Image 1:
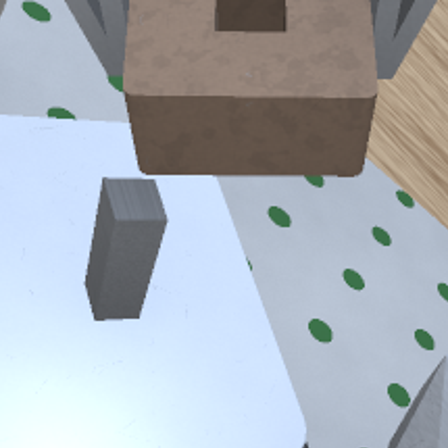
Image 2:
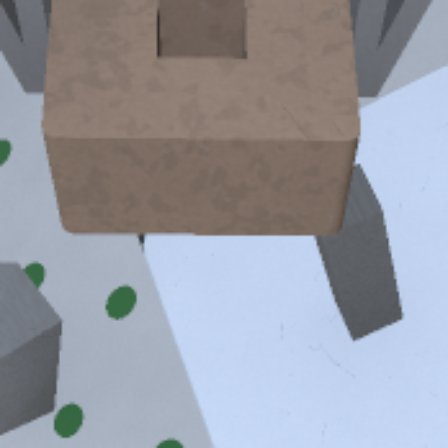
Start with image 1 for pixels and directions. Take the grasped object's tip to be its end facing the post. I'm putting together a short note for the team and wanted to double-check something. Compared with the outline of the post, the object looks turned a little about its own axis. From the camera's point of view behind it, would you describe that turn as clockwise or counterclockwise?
Clockwise

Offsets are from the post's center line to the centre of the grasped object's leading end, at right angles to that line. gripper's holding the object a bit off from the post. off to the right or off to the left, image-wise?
to the right

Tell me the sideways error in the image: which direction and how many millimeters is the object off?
Right, 13.5 mm

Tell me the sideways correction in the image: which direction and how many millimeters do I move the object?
Left, 13.5 mm

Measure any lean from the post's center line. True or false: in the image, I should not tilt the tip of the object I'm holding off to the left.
False

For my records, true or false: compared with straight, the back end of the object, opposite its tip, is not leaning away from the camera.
True

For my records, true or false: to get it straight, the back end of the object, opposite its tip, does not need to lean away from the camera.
False

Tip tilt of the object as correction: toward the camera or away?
As correction, the tip should be tilted 8° toward the camera.

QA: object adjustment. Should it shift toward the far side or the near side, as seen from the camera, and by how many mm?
Near side, 6.7 mm

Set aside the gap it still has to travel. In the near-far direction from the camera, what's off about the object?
It's too far from the camera.
